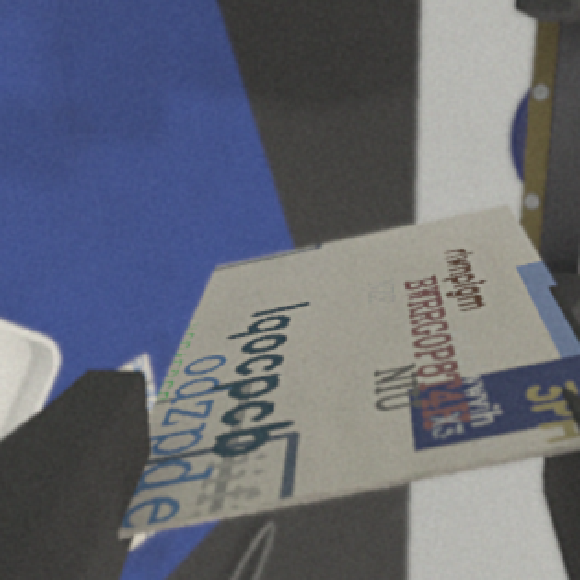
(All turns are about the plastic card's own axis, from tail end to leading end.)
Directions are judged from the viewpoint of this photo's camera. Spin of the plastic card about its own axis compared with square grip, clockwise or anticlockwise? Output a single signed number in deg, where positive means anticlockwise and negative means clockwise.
14
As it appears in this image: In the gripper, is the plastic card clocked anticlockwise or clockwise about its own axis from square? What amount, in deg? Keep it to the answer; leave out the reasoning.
anticlockwise, 14°
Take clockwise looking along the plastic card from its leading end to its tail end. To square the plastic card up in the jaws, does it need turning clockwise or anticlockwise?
anticlockwise
